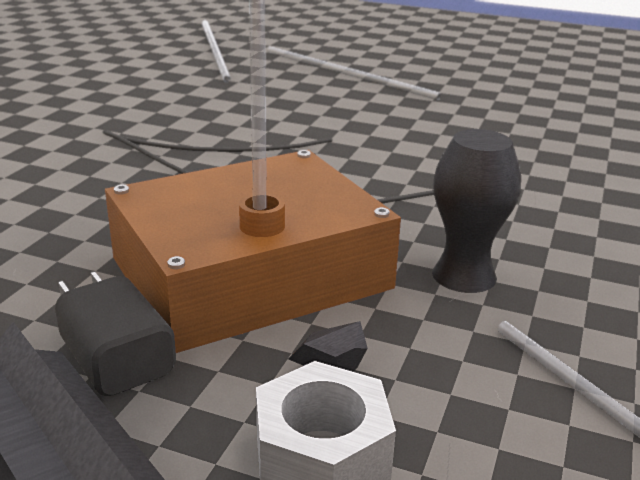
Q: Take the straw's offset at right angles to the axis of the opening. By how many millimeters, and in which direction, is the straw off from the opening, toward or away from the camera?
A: 4 mm toward the camera

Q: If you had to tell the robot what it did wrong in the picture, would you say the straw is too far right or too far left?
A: I'd say it's too far left.

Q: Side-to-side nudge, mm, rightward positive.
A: 1 mm

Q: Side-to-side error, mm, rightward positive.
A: -1 mm
